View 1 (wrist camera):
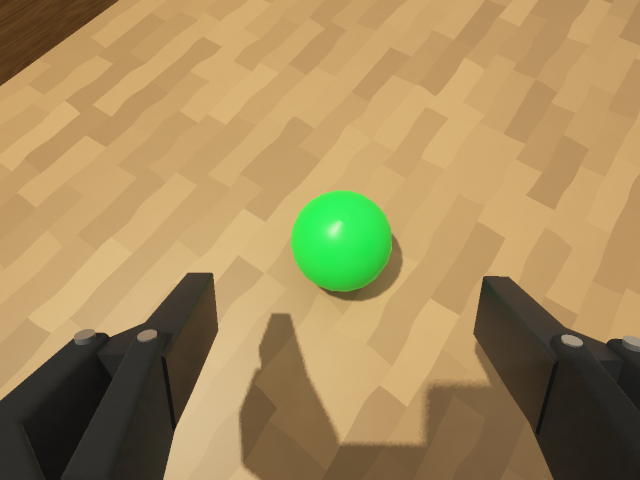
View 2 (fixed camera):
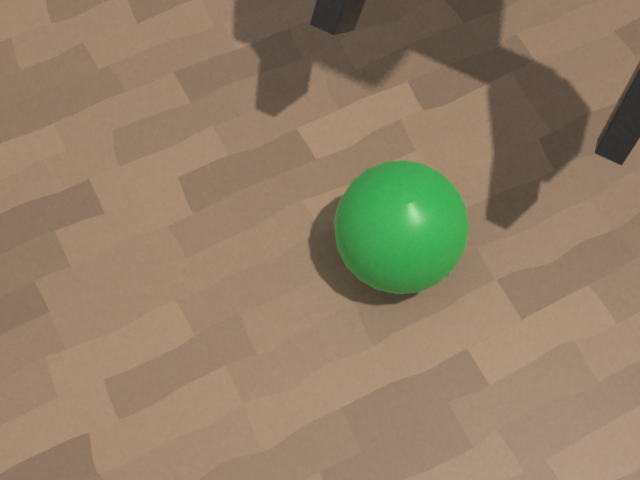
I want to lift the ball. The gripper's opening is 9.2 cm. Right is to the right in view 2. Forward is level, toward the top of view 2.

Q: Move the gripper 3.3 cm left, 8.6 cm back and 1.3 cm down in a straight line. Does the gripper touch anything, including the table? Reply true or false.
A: false
